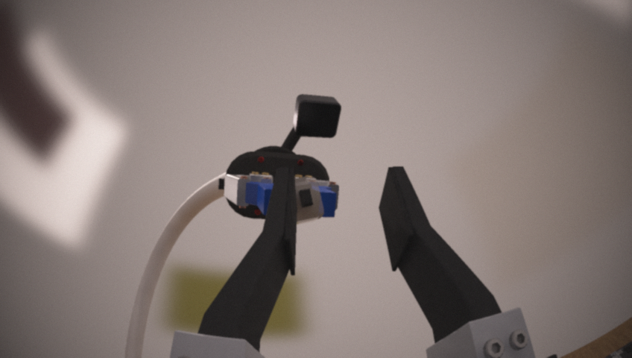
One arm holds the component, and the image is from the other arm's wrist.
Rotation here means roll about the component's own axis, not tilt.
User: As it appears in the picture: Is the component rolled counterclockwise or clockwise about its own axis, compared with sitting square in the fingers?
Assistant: Counterclockwise
